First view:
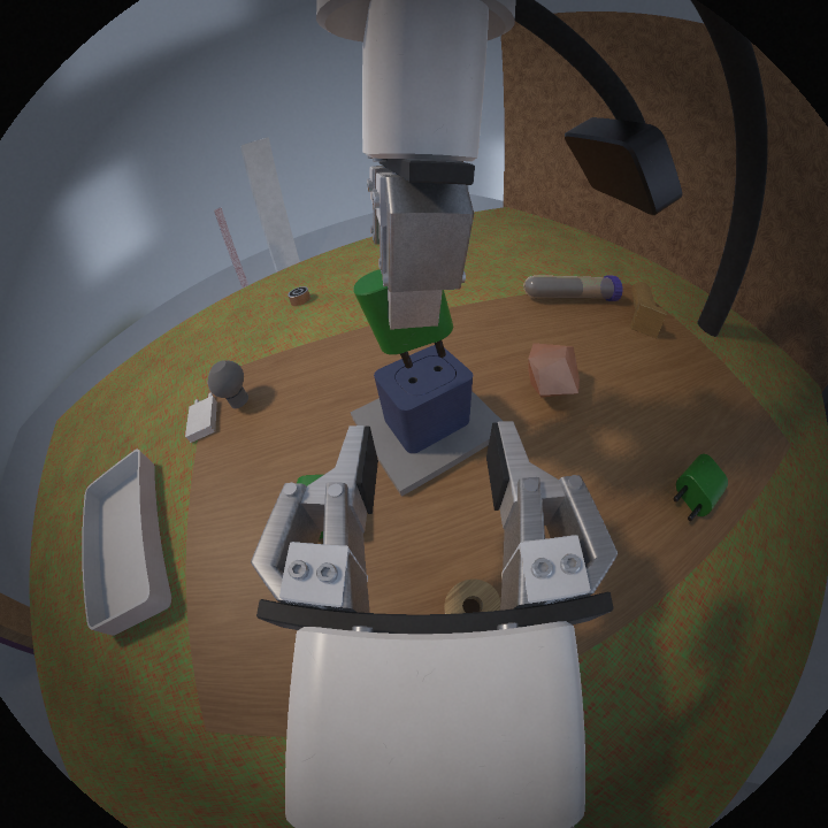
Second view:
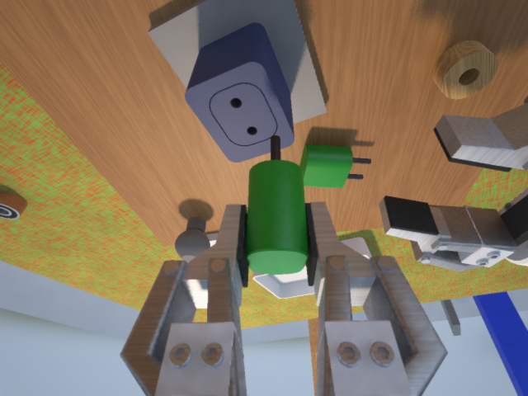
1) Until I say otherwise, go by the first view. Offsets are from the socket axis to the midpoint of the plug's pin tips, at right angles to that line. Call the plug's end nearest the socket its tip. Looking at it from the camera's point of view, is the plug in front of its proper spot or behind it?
front
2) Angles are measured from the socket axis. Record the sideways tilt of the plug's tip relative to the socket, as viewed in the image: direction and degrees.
Right, 12°
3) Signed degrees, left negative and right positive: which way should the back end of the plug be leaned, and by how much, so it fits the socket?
+12°
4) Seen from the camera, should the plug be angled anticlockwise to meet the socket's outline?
Yes
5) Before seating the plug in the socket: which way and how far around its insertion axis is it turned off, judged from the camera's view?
clockwise 22°
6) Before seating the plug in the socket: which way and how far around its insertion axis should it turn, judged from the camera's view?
counterclockwise 22°
